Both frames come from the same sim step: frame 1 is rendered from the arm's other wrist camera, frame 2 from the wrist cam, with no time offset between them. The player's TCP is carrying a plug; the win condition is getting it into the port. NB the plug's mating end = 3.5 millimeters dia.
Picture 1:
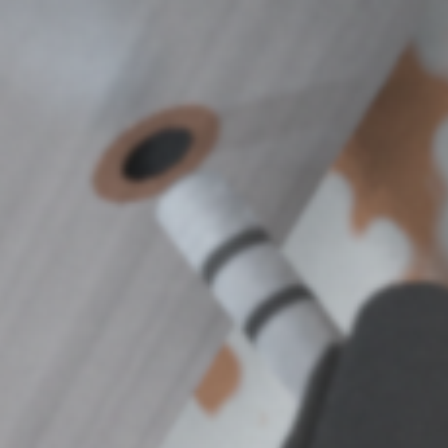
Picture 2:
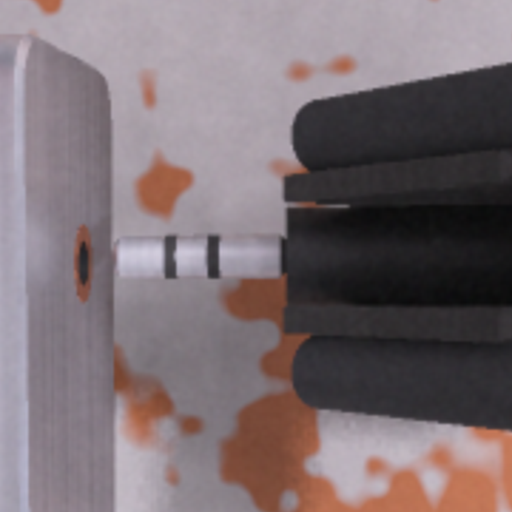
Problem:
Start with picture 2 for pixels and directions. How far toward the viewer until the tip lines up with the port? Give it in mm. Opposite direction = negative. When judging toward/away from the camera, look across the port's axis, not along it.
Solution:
-0.4
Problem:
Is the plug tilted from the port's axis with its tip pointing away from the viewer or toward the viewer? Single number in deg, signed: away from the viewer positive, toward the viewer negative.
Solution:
-2
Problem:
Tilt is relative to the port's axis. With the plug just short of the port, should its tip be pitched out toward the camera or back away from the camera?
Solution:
Back away from the camera
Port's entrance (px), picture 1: (157, 153)
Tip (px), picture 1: (184, 189)
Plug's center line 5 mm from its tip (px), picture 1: (244, 267)
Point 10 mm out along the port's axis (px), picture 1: (267, 310)
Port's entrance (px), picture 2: (83, 263)
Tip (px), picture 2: (115, 257)
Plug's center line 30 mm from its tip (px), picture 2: (492, 255)
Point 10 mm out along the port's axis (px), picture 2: (203, 263)
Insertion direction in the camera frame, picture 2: [-0.98, 0.00, 0.21]
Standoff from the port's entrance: 2.8 mm
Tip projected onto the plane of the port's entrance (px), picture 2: (82, 257)
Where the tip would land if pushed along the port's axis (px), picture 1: (154, 146)
